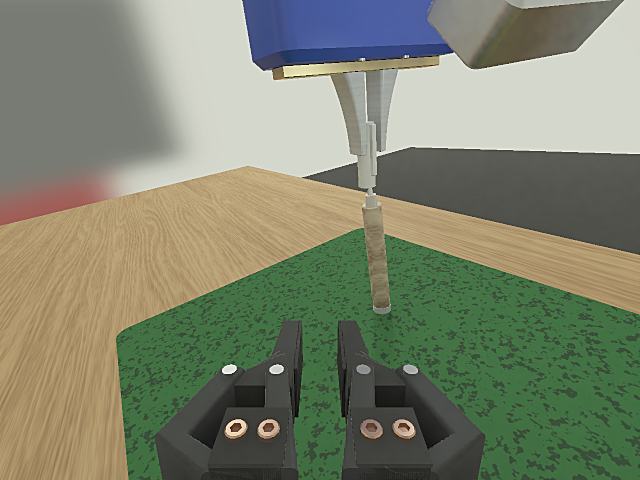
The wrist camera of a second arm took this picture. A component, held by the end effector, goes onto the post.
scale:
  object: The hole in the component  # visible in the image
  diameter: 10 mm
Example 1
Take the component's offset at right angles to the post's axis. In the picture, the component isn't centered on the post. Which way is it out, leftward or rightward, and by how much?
Leftward, 1.8 mm
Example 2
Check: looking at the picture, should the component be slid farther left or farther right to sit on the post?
Farther right
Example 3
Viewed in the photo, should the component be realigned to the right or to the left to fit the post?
Right
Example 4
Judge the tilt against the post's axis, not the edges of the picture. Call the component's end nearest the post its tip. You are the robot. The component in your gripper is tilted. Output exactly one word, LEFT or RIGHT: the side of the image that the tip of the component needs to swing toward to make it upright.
RIGHT
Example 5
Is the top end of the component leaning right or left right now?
Right
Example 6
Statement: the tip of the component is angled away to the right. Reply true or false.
false
